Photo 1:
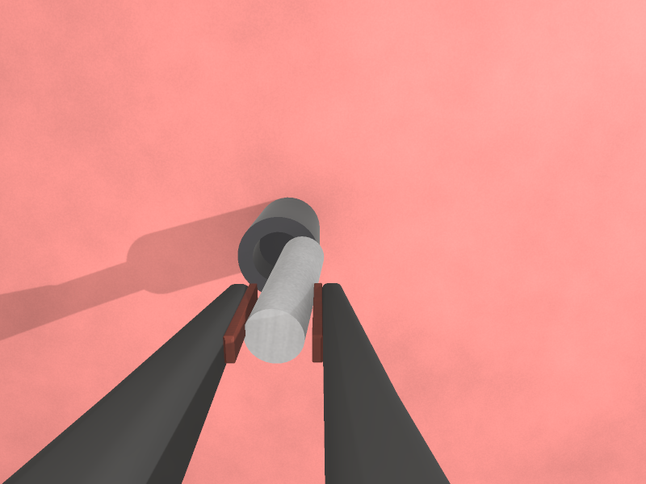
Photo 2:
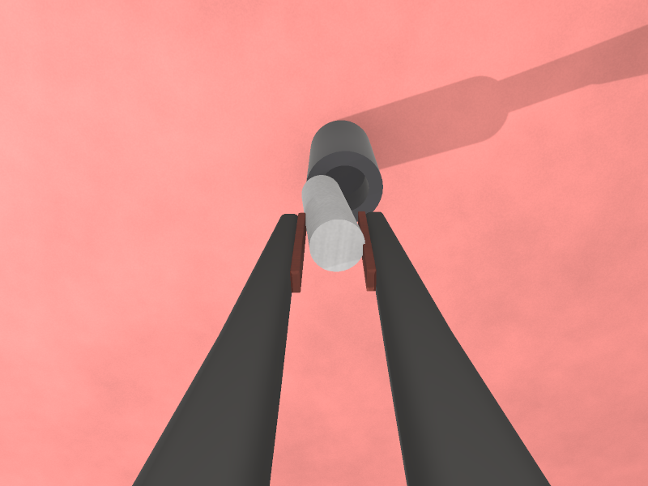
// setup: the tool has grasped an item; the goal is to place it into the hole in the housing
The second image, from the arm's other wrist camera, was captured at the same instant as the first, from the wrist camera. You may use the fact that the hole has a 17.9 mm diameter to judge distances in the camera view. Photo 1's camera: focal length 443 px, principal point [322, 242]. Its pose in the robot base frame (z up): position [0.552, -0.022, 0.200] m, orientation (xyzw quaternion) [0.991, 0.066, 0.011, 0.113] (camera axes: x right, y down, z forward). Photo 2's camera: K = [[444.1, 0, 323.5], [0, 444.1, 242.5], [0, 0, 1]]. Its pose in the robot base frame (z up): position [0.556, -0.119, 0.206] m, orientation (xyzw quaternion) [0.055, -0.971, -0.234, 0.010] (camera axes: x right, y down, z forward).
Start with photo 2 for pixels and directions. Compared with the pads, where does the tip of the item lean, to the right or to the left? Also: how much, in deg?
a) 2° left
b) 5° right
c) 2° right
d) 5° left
d
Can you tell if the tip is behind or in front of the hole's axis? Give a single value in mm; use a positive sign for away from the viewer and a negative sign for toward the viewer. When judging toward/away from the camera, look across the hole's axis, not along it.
0.8
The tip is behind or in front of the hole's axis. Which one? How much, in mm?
0.8 mm behind
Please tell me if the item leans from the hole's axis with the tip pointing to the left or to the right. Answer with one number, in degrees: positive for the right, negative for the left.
-6
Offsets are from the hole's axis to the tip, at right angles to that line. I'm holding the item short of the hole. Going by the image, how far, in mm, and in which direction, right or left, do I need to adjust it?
8.5 mm, right
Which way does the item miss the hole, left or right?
left
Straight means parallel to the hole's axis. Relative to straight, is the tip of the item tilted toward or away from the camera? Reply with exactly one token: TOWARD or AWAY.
AWAY
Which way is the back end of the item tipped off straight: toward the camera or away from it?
The back end is tipped toward the camera.
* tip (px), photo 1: [303, 256]
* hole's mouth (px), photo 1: [278, 257]
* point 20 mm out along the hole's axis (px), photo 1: [272, 274]
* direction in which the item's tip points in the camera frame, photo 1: [0.09, -0.33, 0.94]
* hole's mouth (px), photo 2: [344, 189]
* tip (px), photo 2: [321, 194]
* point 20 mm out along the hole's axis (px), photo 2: [346, 210]
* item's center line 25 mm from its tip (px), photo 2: [327, 214]
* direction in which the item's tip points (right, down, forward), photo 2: [-0.09, -0.36, 0.93]
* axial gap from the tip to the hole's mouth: 2.6 mm
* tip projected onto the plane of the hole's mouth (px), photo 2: [321, 192]
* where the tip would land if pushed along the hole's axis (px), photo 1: [303, 254]
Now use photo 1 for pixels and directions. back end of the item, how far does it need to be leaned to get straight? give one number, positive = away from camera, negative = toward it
-7°
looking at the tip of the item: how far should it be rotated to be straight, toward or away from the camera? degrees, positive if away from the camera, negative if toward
+7°
